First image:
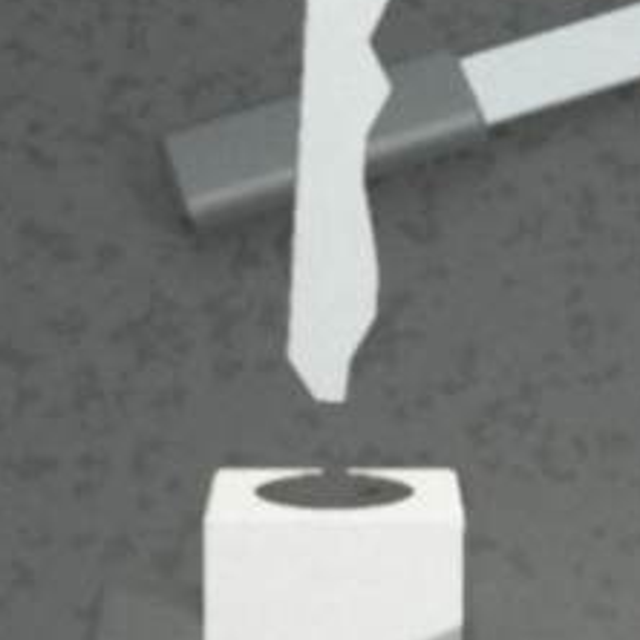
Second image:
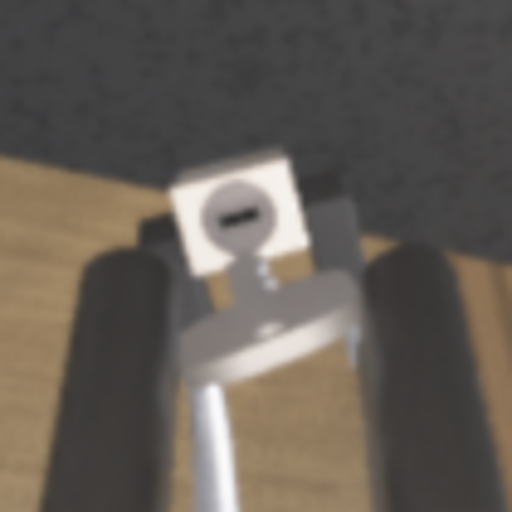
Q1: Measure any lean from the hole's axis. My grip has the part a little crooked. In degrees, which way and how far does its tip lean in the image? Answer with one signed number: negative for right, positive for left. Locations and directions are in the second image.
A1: 4°
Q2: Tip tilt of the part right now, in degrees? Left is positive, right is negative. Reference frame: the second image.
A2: +4°
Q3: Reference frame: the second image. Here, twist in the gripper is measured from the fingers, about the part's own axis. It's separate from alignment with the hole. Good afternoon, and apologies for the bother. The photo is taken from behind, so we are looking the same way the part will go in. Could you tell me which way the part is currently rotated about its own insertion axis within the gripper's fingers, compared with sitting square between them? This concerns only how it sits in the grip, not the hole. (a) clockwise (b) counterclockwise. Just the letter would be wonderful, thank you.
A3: b
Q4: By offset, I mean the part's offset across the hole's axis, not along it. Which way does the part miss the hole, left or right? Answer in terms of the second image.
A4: right
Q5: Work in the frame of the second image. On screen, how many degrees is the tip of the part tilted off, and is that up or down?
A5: 3°, up
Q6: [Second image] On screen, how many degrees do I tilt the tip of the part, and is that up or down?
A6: 3°, down
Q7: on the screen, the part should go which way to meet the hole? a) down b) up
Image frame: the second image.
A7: b
